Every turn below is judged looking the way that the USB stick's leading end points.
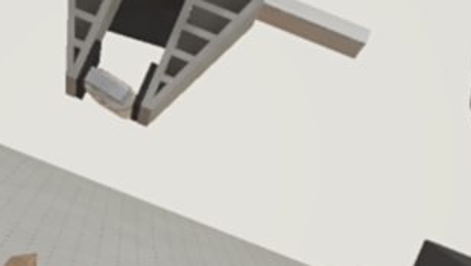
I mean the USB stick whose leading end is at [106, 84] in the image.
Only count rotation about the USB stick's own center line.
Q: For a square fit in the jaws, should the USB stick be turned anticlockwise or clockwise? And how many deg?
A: clockwise, 10°
